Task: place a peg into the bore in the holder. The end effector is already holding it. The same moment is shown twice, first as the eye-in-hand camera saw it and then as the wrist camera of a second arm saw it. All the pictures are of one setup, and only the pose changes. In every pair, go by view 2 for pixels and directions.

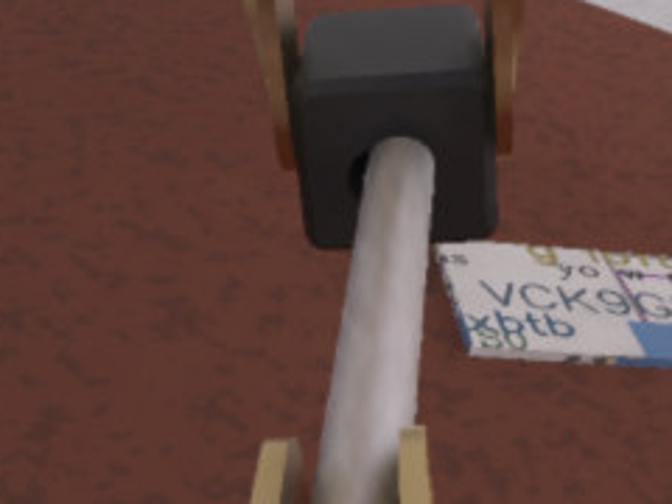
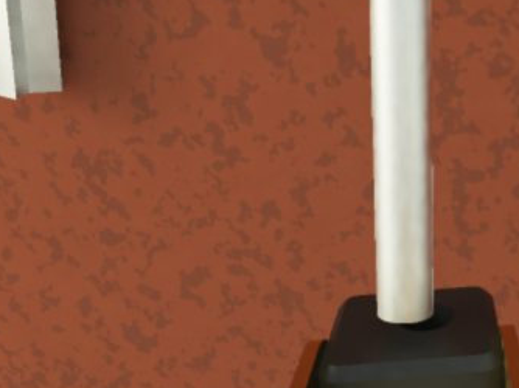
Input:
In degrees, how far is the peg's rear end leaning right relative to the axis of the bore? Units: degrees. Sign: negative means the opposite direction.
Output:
5
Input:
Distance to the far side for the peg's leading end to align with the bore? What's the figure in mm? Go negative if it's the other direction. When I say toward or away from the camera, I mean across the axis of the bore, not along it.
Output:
3.2
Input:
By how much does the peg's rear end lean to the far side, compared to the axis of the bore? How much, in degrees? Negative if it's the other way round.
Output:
7
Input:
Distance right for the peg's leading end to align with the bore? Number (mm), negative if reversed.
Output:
3.7
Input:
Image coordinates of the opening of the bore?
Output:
(426,316)
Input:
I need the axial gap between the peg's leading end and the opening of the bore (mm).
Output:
3.0

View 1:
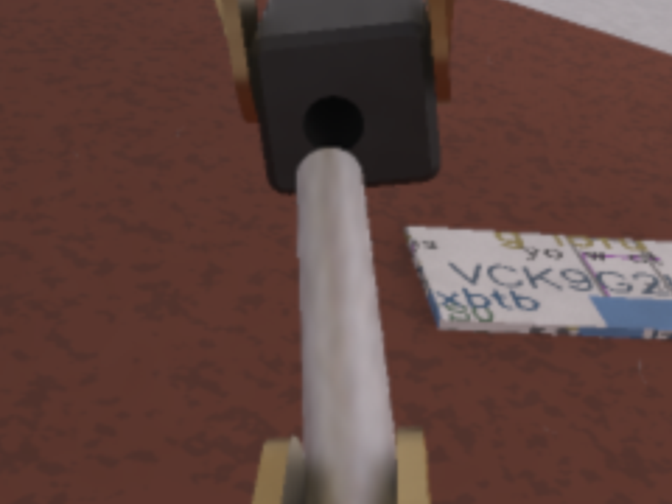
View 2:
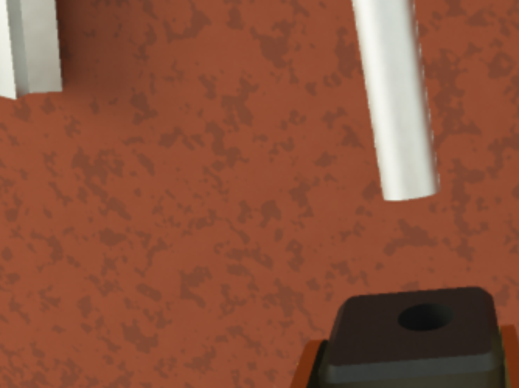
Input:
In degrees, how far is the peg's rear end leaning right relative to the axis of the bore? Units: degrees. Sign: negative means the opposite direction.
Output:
-3
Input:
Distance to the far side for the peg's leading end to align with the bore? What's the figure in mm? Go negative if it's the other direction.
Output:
0.1
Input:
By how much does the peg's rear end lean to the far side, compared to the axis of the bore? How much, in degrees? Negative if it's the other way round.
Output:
9
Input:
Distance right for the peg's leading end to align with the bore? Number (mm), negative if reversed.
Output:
0.2
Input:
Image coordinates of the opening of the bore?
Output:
(426,316)
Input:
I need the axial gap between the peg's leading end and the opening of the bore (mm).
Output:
24.6
